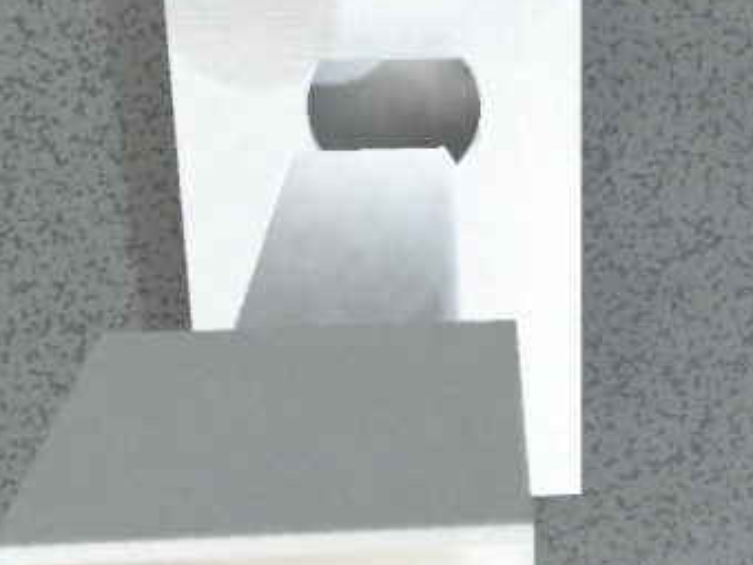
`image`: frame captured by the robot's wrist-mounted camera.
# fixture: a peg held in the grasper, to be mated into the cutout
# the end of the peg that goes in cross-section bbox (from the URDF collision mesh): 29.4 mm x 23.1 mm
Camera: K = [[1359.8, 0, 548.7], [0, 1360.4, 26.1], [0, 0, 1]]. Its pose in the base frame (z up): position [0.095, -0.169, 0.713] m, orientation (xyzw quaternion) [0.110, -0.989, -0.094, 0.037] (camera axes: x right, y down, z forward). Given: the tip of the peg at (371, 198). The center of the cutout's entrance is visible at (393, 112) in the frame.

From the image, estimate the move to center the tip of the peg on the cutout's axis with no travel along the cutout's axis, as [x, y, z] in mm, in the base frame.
[-1.1, -1.9, 0.1]
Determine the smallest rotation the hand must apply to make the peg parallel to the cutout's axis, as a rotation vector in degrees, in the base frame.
[0, 1, 0]
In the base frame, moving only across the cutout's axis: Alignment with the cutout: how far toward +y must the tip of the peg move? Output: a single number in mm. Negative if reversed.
-1.9
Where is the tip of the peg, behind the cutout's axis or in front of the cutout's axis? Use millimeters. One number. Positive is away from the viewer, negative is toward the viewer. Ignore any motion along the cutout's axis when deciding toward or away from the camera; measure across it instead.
1.9
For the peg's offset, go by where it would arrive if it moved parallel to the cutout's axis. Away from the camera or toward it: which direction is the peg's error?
Away from the camera.
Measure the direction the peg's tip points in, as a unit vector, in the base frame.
[0.03, -0.08, -1.00]
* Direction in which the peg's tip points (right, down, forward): [-0.06, -0.27, 0.96]
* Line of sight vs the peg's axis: 23°
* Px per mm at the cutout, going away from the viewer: 5.1
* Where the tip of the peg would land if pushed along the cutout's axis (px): (385, 120)
